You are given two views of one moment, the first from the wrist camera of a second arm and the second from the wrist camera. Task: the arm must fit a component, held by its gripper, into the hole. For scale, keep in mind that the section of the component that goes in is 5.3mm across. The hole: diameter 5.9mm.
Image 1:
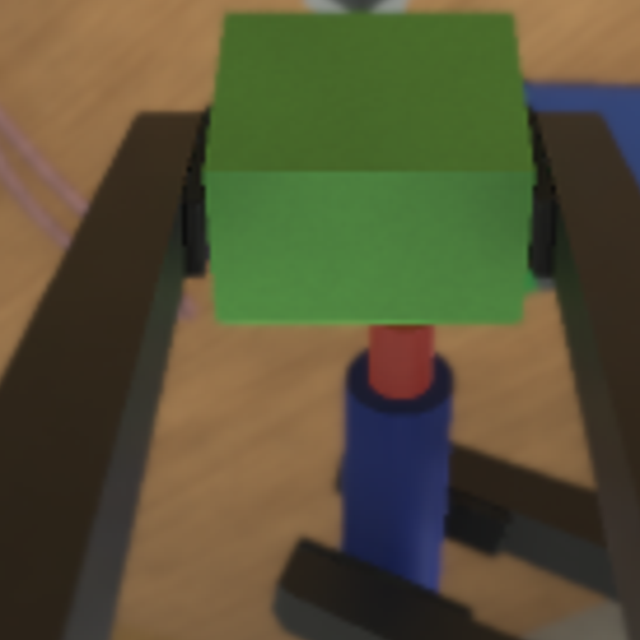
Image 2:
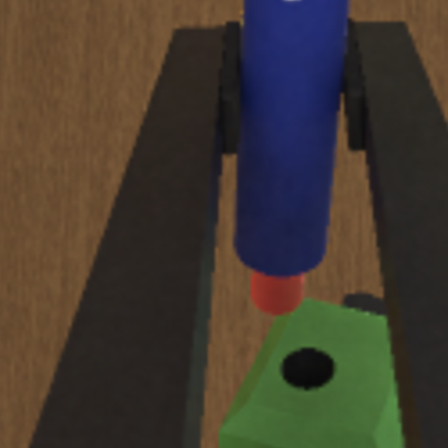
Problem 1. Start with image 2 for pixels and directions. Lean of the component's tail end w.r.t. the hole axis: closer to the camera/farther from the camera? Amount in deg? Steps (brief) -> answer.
Leading end at [276, 297]
30 mm back along its center line: [293, 50]
If it were straight, that would be at [264, 50]
The difference has a component of 0.5 px closer to the camera
At about 6.14 px/mm, that's 0.5 / 6.14 = 0.1 mm
Its tail end leans asin(0.1 / 30) = 0° that way
=> 0°
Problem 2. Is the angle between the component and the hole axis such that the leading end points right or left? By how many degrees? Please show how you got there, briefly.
Leading end at [276, 297]
30 mm back along its center line: [293, 50]
If it were straight, that would be at [264, 50]
The difference has a component of 28.7 px right
At about 11.25 px/mm, that's 28.7 / 11.25 = 2.6 mm
Its tail end leans asin(2.6 / 30) = 5° that way, so its leading end points left
=> Left, 5°
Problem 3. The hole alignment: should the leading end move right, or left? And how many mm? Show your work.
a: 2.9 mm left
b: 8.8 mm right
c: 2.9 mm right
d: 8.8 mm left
Leading end at [276, 297], hole at [307, 368]
Gap along the axis ≈ 10.5 mm
Pushed straight in, it lands at [280, 369]
Its miss has a component of 27.7 px left
Scale that way ≈ 9.4 px/mm
Offset = 27.7 / 9.4 = 2.9 mm
=> c
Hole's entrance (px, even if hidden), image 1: [392, 237]
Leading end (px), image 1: [403, 311]
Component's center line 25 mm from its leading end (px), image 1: [392, 527]
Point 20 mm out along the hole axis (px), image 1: [390, 416]
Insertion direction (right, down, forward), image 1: [0.00, -0.79, -0.61]
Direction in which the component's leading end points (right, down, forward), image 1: [0.03, -0.84, -0.54]
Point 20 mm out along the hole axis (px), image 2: [303, 225]
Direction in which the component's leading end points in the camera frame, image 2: [-0.06, 0.84, 0.54]
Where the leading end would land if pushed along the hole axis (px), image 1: [405, 213]
